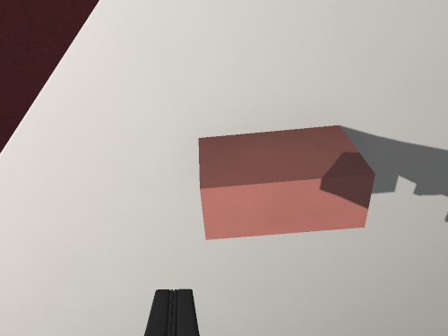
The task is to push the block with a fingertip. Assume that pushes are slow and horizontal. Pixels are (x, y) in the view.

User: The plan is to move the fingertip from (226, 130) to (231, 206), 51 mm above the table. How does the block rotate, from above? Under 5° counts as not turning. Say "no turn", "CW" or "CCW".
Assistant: CCW
